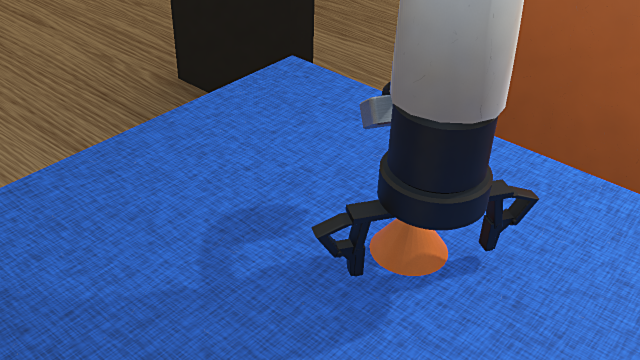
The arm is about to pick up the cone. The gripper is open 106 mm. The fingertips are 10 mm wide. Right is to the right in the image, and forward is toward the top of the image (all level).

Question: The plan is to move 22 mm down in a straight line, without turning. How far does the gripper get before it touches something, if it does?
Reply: About 13 mm
